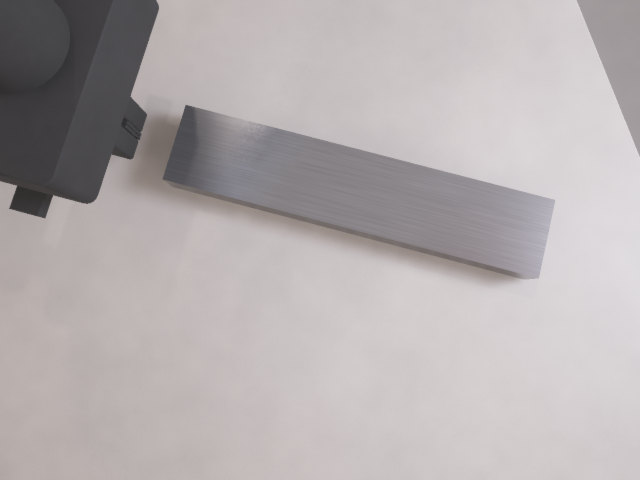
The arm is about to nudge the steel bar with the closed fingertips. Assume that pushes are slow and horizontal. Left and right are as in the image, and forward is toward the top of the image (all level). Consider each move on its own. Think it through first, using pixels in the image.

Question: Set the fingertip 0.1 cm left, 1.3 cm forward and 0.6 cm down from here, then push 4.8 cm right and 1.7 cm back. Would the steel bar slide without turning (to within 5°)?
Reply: Center of mass: (357, 193)
Path: (126, 114) to (207, 141)
Looking along the push, its line passes 0.1 cm left of the center of mass.
That leaves almost no lever to turn it.
Answer: Yes

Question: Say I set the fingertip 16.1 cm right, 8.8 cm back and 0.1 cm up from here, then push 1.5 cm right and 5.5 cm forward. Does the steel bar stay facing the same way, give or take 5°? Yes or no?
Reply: Center of mass: (357, 193)
Path: (407, 286) to (431, 187)
Looking along the push, its line passes 4.0 cm right of the center of mass.
Pushing on the right turns it counterclockwise.
Answer: No
